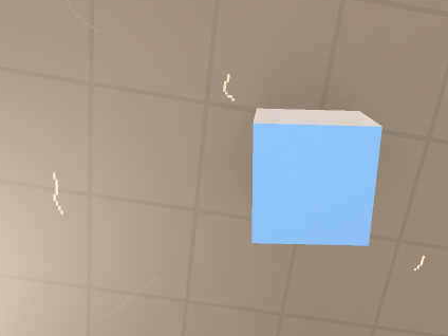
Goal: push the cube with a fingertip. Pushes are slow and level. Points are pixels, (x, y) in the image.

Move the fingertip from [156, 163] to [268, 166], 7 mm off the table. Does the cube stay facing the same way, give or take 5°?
Yes.

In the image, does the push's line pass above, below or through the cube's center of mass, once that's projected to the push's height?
Through it

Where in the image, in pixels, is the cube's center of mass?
[309, 172]
